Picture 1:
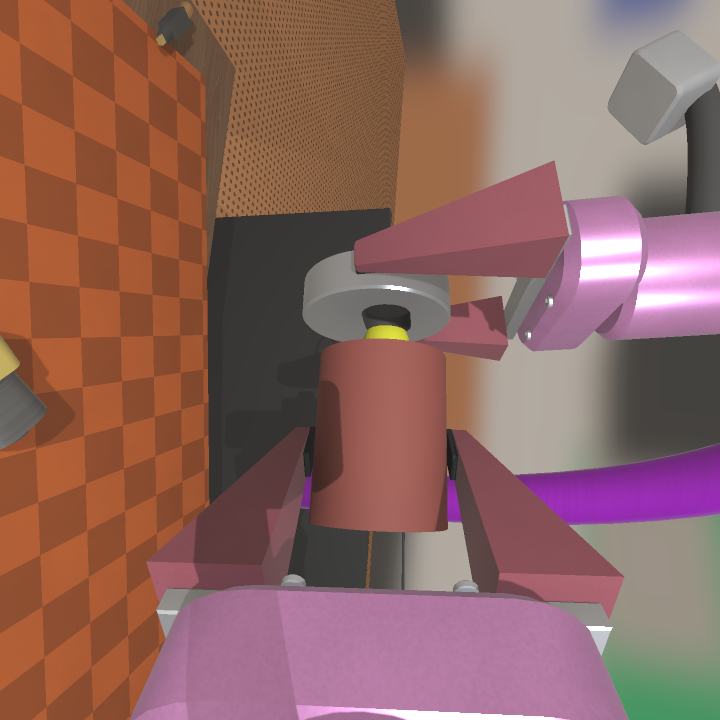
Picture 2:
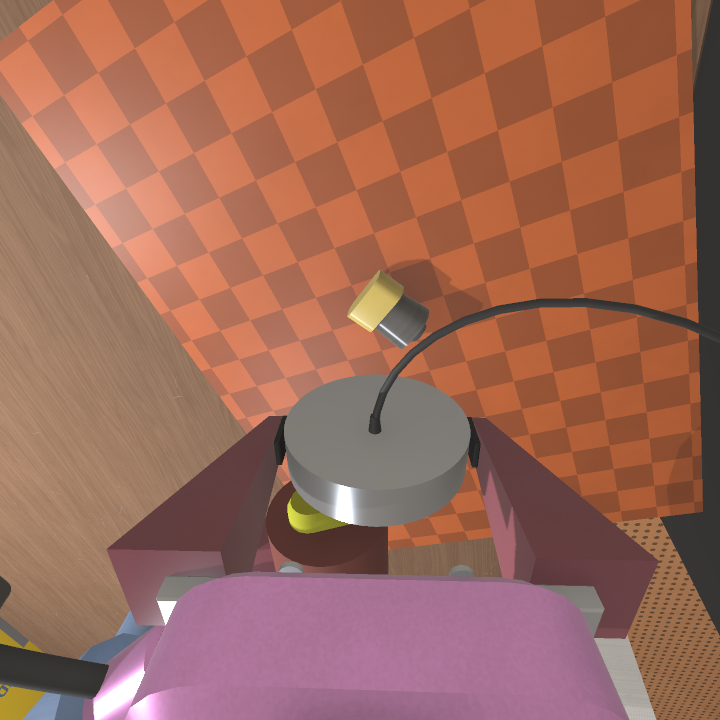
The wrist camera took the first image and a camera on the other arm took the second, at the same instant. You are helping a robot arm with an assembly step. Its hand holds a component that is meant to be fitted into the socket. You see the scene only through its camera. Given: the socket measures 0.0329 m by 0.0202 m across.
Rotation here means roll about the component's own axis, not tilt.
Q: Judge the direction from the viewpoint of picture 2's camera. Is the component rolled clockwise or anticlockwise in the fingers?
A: anticlockwise
